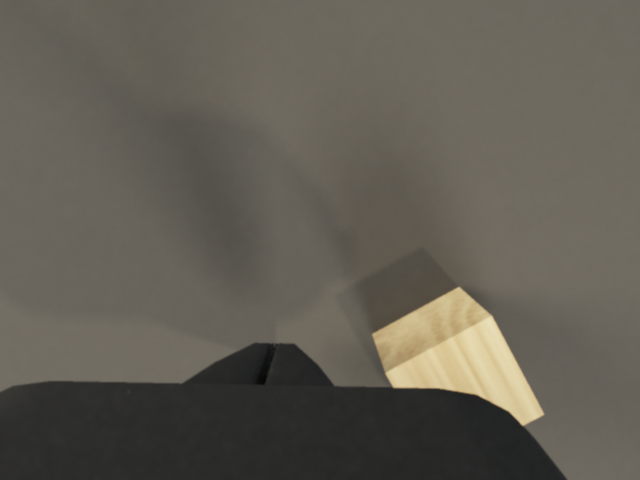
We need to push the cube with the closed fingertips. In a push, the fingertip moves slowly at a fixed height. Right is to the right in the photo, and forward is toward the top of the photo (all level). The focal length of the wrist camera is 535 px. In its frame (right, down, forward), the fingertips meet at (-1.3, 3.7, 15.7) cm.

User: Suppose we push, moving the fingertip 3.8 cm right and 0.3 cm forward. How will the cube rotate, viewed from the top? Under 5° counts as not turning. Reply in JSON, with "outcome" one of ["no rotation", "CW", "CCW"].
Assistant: {"outcome": "CW"}

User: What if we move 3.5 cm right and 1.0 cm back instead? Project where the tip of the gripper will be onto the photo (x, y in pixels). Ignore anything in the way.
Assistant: (394, 397)

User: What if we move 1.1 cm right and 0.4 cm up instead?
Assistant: (312, 370)
